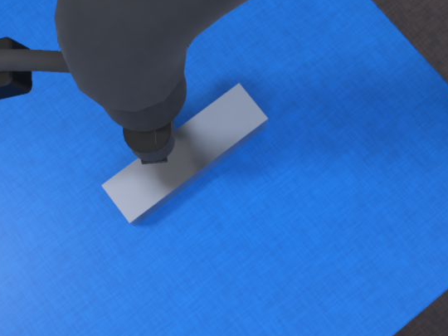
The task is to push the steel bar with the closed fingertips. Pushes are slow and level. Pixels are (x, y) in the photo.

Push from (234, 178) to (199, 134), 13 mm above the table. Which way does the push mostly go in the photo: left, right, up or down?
up

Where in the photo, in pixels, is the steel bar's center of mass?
(186, 155)

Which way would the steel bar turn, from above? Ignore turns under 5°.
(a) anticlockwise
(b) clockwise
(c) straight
a
